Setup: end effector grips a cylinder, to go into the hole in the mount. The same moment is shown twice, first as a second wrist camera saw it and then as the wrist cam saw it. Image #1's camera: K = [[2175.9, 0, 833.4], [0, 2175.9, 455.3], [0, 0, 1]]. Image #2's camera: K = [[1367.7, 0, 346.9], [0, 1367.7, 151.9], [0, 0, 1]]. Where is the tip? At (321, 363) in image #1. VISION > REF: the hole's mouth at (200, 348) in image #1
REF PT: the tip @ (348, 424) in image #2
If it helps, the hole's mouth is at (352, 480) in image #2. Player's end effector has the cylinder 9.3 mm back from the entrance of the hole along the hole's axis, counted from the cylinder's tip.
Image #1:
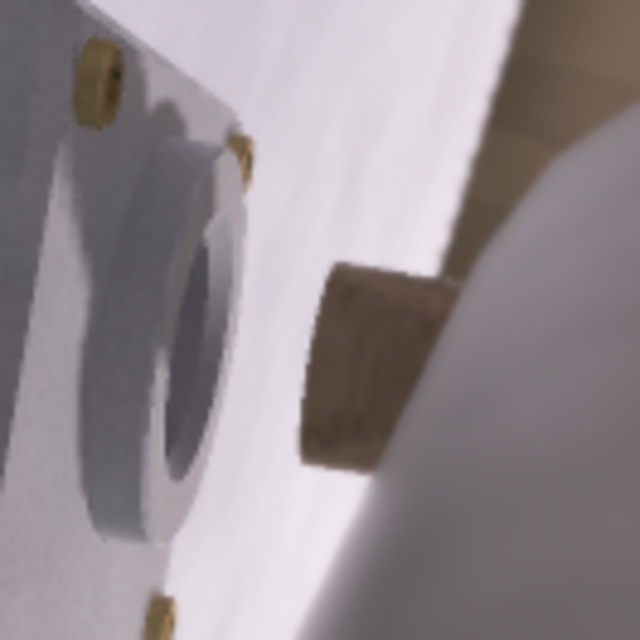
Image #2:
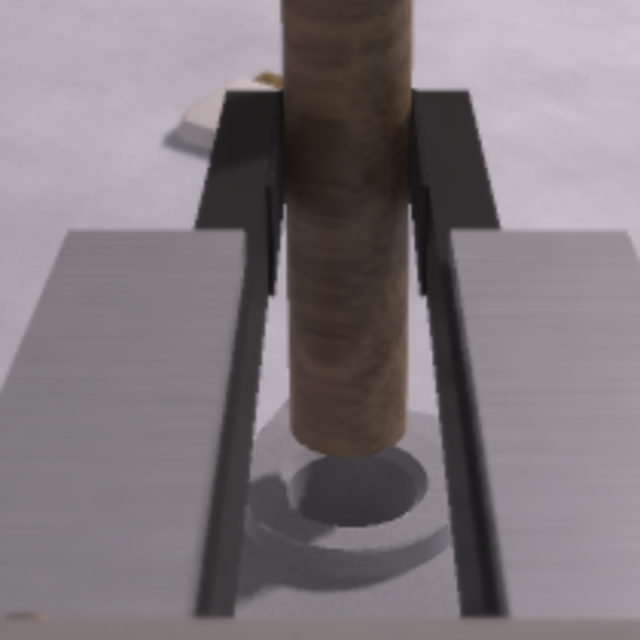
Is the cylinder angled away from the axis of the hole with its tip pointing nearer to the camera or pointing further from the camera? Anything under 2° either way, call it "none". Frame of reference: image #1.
none
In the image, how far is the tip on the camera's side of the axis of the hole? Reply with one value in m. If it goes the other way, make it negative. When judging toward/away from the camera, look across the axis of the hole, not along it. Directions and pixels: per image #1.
0.000
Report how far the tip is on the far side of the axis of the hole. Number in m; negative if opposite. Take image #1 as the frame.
0.000
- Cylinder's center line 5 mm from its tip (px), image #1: (385, 374)
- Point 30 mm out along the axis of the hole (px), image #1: (585, 414)
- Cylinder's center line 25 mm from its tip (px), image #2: (347, 259)
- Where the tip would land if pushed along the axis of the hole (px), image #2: (348, 481)
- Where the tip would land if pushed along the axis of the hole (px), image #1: (200, 342)
